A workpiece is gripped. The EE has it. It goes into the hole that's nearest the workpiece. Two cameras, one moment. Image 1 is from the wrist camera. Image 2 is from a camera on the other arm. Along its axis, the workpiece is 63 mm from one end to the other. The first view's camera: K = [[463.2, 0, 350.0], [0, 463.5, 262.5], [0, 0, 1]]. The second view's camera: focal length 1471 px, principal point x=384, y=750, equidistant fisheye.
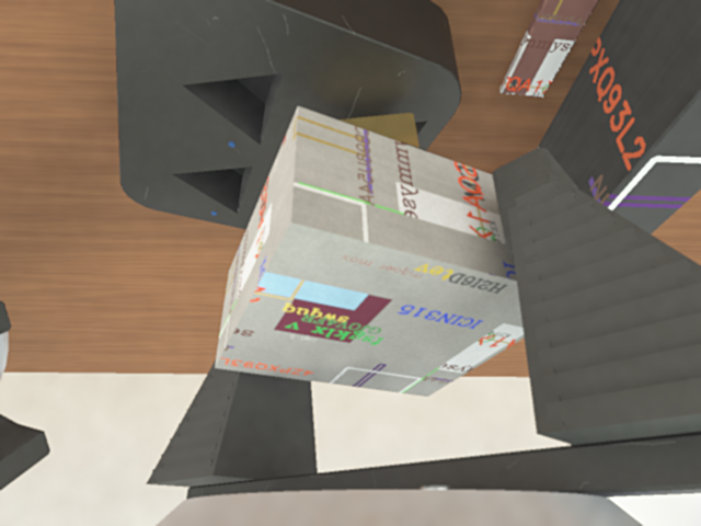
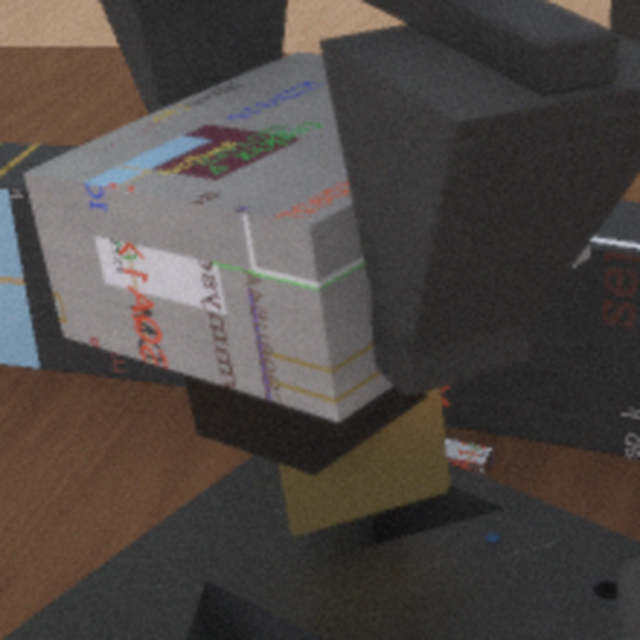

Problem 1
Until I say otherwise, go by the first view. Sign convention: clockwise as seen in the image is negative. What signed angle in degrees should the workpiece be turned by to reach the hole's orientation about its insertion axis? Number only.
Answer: 2.2

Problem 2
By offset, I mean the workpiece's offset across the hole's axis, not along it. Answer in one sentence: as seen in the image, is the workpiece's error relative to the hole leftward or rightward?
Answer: Its error is leftward.

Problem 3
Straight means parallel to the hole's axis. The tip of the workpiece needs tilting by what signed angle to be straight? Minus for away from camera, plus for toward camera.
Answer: +5.4°

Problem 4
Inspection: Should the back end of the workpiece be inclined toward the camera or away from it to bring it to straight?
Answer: The back end should be inclined 5.4° away from the camera.

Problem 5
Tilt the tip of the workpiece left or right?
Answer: Right

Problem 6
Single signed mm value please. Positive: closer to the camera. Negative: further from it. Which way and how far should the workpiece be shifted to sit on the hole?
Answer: -7.9
